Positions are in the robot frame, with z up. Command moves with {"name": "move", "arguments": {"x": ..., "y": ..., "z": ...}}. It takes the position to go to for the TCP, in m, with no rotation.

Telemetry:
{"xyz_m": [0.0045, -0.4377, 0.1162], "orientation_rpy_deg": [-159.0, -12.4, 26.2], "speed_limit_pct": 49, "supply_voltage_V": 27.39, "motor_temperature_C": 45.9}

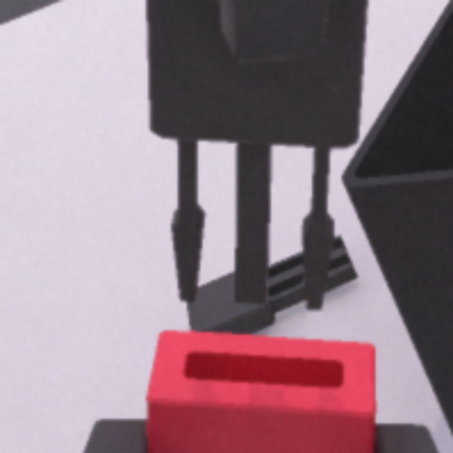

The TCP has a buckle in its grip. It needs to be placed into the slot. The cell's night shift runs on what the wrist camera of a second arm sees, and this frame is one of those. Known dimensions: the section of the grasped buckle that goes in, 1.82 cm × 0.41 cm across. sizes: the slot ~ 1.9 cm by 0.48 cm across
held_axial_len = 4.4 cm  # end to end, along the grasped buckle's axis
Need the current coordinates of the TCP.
[0.0045, -0.4377, 0.1162]
